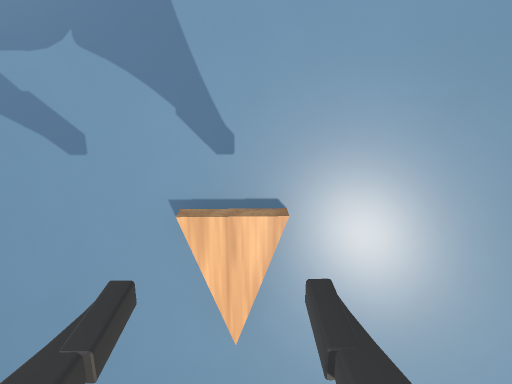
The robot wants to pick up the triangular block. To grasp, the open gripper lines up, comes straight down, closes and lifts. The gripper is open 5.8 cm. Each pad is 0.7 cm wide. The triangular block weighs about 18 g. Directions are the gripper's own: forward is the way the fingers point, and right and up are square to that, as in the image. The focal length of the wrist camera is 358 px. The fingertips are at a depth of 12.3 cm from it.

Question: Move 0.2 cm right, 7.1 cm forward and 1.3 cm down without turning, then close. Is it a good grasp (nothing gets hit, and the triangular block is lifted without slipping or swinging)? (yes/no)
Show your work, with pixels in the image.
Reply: Open fingertips: [181, 241] and [288, 240]
Their height above the table: 0.8 cm
Way in: clear.
The fingers overlap it by 0.5 cm from their tips.
Width at the pads: 4.9 cm
Once gripped, the pads press on it about 20° from head-on.
Weight: about 18 g
Center of mass: [234, 257], 1.1 cm horizontally from the middle of where it's gripped
The pads can hold that.
Answer: yes

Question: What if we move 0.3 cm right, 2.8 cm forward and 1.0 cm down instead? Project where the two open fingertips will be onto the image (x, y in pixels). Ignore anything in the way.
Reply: [166, 276] and [302, 275]

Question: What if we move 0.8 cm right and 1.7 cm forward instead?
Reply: [170, 268] and [319, 267]

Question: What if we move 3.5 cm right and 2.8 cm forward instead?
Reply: [239, 255] and [377, 254]

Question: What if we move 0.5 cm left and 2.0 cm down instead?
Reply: [128, 341] and [290, 340]
